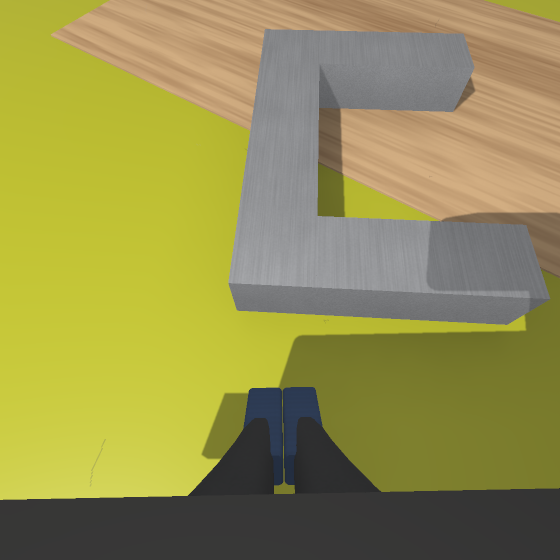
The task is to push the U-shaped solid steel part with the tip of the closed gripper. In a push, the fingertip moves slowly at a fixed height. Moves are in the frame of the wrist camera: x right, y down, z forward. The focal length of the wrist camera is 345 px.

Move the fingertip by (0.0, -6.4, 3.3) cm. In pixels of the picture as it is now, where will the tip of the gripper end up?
(281, 215)

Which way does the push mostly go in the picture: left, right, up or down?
up

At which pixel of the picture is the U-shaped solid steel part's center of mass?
(340, 151)

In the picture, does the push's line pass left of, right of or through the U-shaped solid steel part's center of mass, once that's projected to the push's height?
Left of it

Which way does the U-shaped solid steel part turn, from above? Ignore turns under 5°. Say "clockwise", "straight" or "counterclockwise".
clockwise

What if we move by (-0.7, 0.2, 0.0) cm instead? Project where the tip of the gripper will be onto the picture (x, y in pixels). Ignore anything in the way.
(259, 405)

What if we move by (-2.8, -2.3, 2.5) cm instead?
(209, 317)

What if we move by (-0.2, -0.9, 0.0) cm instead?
(276, 371)

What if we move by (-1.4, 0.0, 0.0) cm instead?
(238, 400)
